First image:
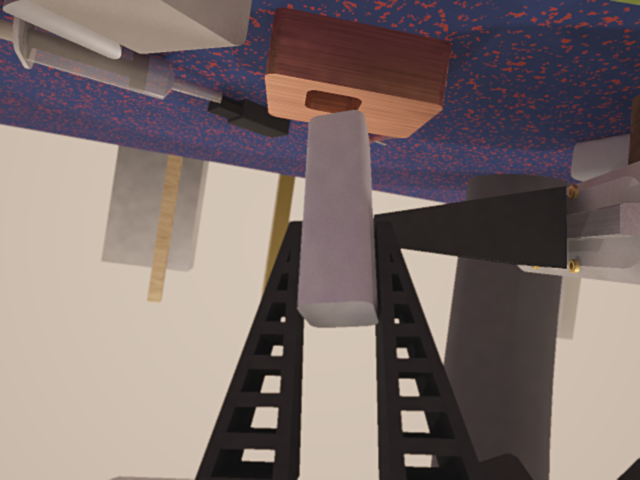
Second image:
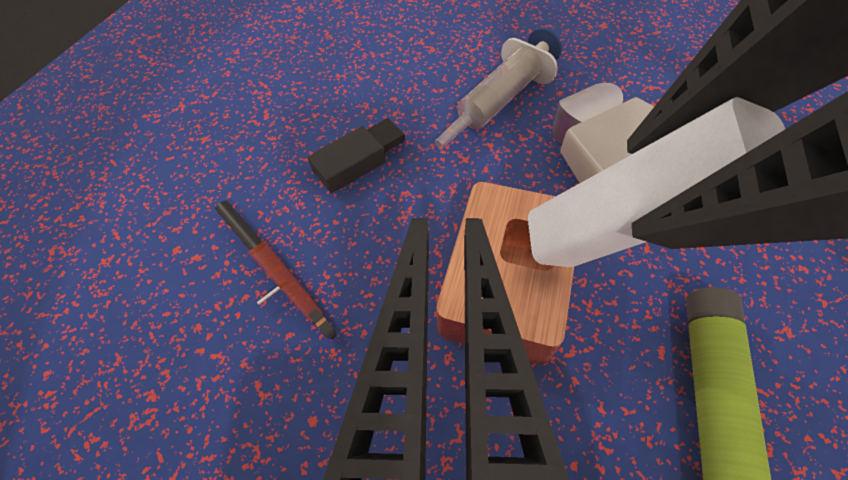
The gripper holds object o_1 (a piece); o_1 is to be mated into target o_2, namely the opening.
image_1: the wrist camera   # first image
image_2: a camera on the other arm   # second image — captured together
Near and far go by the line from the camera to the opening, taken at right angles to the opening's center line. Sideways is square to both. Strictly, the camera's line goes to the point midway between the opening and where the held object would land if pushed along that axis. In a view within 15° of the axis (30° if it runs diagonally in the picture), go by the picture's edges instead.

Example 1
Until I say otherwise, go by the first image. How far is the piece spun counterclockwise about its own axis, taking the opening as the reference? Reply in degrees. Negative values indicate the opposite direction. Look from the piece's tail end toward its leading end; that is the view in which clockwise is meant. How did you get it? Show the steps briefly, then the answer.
Across its leading end, its midline runs from [313, 138] to [367, 130]
Matched to the opening, that would run from [312, 130] to [366, 137]
So it's rolled about 22° counterclockwise
Answer: 22
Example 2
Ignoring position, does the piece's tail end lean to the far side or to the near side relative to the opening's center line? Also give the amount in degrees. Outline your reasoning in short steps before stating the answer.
If it were straight, the piece would be seen about 74° from end-on
It's seen about 44° from end-on
Its tail end leans 74 - 44 = 30° to the near side, so its leading end points to the far side
Answer: near side, 30°
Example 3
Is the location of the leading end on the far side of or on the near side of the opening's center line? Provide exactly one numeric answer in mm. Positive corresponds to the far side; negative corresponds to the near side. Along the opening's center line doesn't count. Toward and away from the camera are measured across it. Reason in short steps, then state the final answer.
The first image: leading end at [339, 134], opening at [332, 103]
The second image: leading end at [552, 238], opening at [529, 243]
Let g be the gap along the axis, d the offset away from the first image's camera, and s the offset to the right in the first image
s ≈ 4.2 mm
In the first image it looks 9.3 mm out along the axis: 0.94 g + 0.34 d - 0.01 s = 9.3
In the second image it looks 6.5 mm across the axis (right is positive): -0.98 d + 0.18 s = 6.5
Solving: g = 12.1 mm, d = -5.9 mm
Answer: -5.9
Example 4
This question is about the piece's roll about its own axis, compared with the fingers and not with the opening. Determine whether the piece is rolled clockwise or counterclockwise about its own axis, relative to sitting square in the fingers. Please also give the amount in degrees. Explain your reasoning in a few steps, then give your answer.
Across its leading end, its midline runs from [313, 138] to [367, 130]
Square in the fingers, that would run from [312, 134] to [367, 134]
So it's rolled about 11° counterclockwise
Answer: counterclockwise, 11°
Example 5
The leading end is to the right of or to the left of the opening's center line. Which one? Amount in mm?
right, 4.2 mm
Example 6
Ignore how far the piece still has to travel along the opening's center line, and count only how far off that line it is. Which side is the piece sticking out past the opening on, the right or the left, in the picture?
right
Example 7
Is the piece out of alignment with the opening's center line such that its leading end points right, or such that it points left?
left
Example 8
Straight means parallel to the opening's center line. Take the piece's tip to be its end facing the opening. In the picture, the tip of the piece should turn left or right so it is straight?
right
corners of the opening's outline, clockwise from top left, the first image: [307, 88], [364, 98], [353, 117], [303, 108]
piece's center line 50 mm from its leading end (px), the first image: [339, 265]
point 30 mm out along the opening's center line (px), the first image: [320, 186]
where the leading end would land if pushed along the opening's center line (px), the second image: [545, 256]
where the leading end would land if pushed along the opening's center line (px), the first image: [345, 99]
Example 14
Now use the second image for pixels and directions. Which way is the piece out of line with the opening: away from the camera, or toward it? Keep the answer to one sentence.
It is out of line toward the camera.
